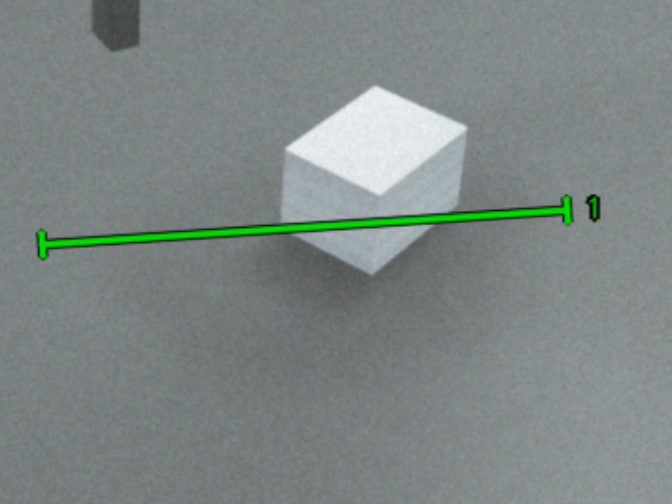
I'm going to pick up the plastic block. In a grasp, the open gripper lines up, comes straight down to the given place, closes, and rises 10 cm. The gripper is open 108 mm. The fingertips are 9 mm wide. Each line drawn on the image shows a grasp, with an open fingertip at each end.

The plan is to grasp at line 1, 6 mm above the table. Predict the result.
It slips out as the fingers close.
